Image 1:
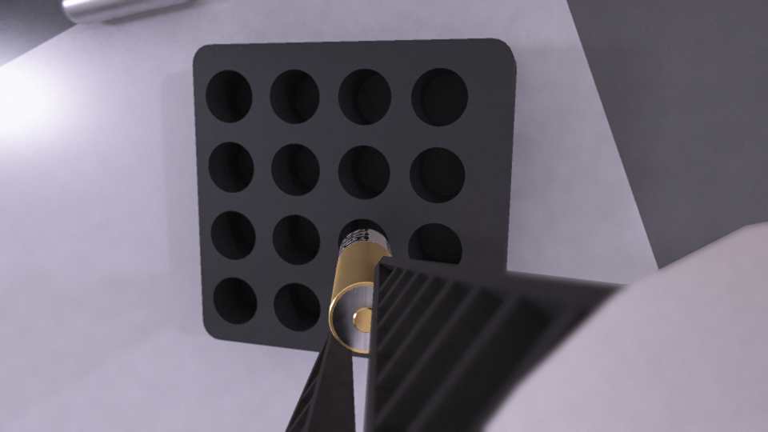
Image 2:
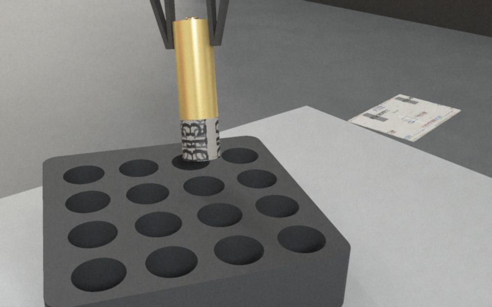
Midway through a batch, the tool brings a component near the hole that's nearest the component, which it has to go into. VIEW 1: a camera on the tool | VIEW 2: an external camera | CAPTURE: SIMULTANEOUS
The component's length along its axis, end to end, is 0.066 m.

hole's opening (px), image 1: (363, 244)
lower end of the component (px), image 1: (365, 253)
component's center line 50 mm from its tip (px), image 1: (366, 298)
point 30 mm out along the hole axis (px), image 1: (336, 263)
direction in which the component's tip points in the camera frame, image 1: [-0.04, -0.18, 0.98]
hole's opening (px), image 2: (204, 185)
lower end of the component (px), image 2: (201, 158)
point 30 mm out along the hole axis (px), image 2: (203, 128)
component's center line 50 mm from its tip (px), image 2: (194, 53)
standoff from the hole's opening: 13 mm
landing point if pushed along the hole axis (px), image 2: (202, 181)
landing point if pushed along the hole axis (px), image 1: (375, 246)

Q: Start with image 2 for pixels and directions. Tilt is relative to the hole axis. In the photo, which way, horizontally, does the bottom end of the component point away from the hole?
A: Right

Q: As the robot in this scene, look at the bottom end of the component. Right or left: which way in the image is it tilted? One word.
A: right

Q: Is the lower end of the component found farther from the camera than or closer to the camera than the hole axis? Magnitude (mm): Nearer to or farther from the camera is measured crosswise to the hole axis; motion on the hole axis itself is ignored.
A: farther, 5 mm

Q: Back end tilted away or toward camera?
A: away

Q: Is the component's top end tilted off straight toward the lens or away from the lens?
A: Away from the lens, 17 degrees.

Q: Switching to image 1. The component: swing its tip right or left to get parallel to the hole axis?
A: right
